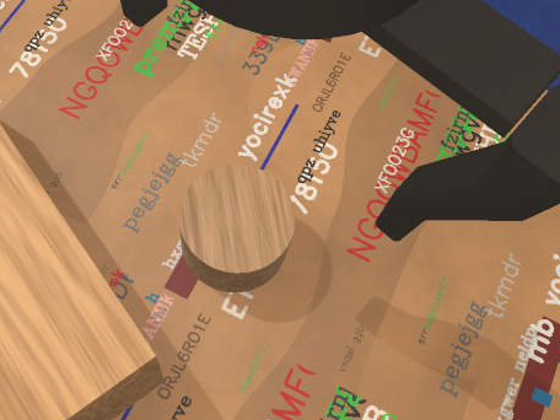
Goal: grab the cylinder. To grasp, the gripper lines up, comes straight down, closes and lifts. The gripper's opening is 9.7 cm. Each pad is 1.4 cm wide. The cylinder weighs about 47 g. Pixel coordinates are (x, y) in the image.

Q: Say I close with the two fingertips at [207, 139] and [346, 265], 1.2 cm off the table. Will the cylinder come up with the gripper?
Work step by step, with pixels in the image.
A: Way in: clear.
The fingers overlap it by 2.2 cm from their tips.
They meet a corner or a slope.
That's too steep for friction to hold.
Answer: No
